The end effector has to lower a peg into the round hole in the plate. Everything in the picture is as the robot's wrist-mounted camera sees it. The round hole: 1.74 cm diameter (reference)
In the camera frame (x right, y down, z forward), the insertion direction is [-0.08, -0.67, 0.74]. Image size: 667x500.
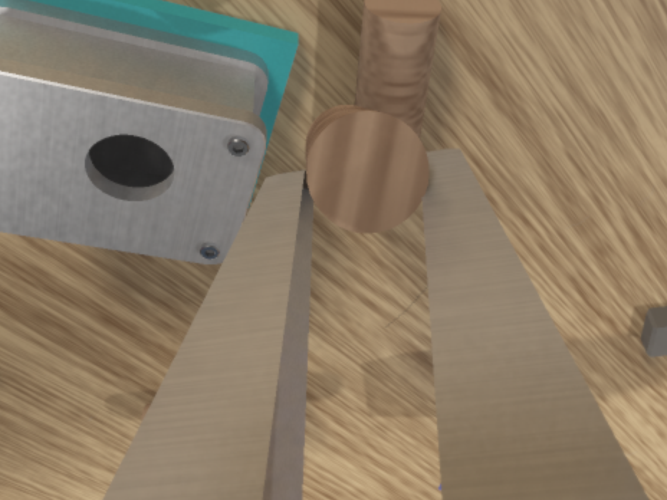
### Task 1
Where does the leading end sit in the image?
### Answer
(347, 146)

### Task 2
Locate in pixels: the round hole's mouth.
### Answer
(130, 169)

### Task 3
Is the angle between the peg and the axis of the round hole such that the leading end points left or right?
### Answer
right

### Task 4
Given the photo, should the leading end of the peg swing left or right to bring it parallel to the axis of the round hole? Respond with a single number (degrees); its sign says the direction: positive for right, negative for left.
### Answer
-4.3

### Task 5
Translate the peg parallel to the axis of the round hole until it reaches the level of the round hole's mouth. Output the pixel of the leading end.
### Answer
(345, 131)

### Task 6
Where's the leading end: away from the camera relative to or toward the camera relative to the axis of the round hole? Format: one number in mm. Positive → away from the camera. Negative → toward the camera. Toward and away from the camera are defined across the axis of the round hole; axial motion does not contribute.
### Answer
-13.7

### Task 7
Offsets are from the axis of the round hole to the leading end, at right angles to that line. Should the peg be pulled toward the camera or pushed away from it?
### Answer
pushed

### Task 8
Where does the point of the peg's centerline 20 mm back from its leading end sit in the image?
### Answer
(353, 154)

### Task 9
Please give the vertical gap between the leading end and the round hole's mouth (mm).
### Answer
4.7 mm

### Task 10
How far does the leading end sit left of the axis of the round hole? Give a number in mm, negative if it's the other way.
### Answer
-41.6

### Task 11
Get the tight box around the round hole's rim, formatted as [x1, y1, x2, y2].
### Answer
[84, 134, 174, 201]

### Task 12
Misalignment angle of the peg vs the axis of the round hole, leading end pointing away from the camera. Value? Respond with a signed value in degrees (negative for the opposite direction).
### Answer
34.1

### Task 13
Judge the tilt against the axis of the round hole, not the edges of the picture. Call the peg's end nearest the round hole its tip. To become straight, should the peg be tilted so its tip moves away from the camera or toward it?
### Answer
It should be tilted so its tip moves toward the camera.

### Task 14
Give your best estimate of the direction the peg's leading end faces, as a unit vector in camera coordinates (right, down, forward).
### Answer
[-0.08, -0.13, 0.99]
